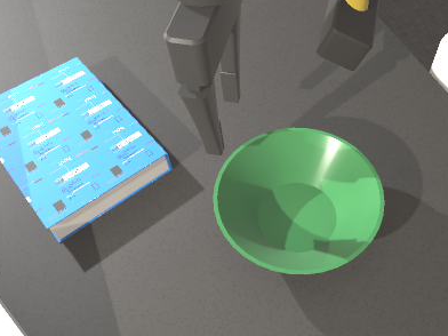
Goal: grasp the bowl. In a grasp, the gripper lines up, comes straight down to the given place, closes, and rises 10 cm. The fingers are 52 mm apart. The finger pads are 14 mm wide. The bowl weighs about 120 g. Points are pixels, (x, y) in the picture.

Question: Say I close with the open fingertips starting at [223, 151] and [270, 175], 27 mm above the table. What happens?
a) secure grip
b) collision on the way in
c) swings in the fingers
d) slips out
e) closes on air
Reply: c
